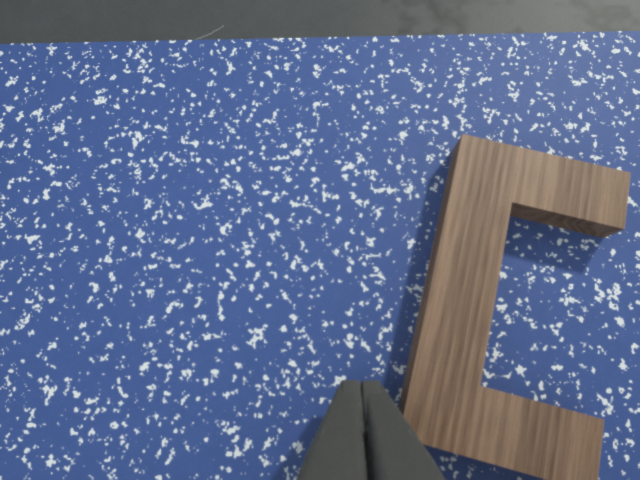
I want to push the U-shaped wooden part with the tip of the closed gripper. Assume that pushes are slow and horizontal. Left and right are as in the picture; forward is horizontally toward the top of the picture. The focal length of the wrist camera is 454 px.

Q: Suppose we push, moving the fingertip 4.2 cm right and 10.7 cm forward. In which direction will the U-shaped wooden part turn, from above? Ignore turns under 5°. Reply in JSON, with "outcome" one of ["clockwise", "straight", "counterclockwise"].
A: {"outcome": "straight"}
